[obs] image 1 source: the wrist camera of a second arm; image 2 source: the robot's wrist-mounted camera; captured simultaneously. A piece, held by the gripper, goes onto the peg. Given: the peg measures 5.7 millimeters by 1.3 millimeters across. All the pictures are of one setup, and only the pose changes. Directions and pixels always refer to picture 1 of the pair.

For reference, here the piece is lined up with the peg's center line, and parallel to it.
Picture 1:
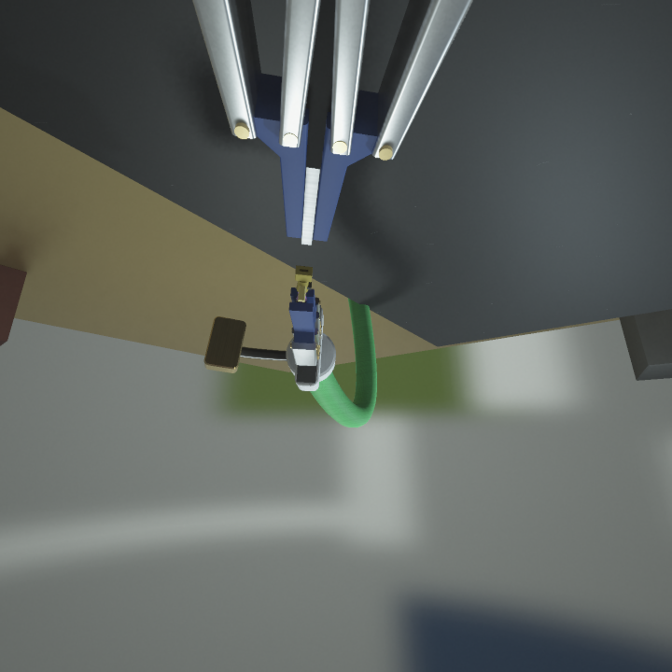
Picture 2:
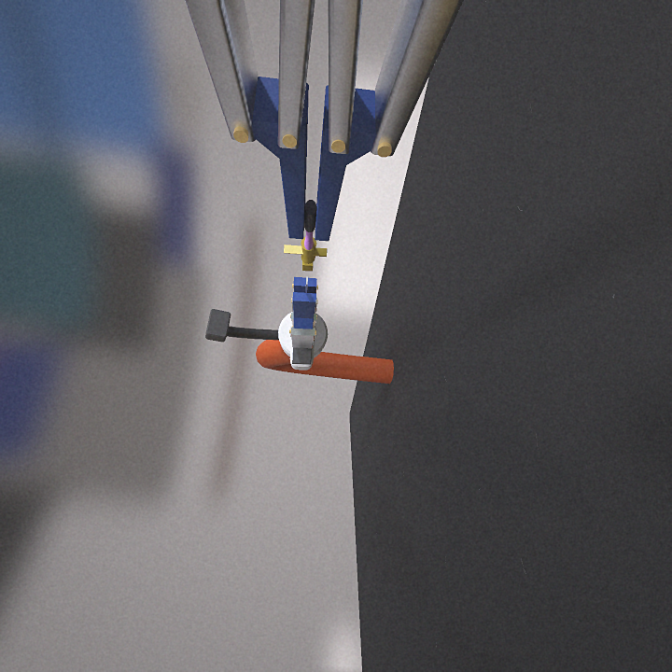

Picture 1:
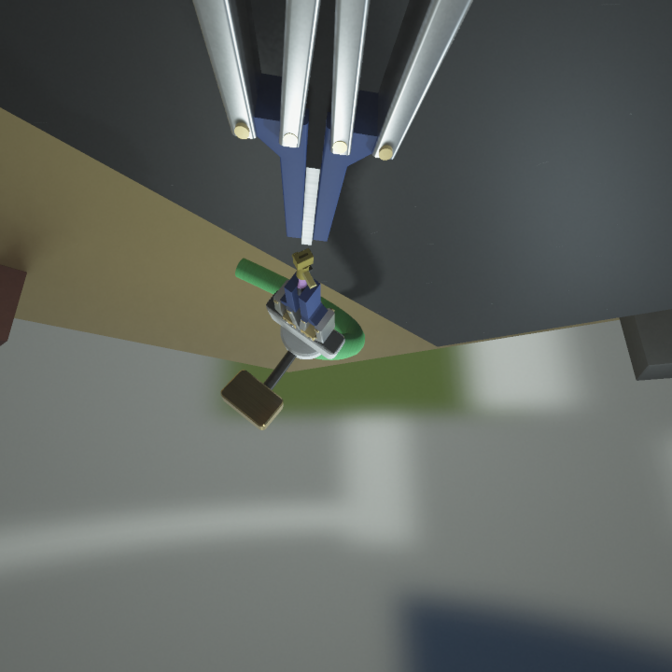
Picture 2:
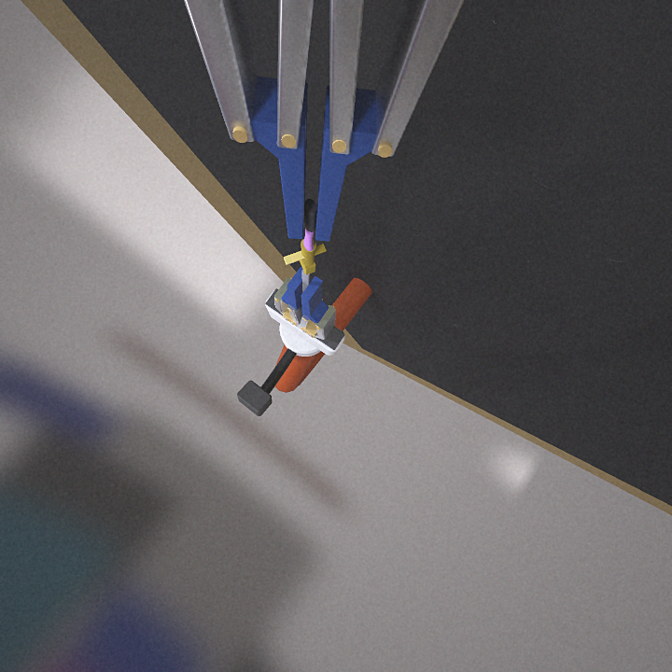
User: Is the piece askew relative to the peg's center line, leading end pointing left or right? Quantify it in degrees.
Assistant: 1° left

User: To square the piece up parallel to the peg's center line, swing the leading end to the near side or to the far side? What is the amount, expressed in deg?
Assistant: 4° to the far side
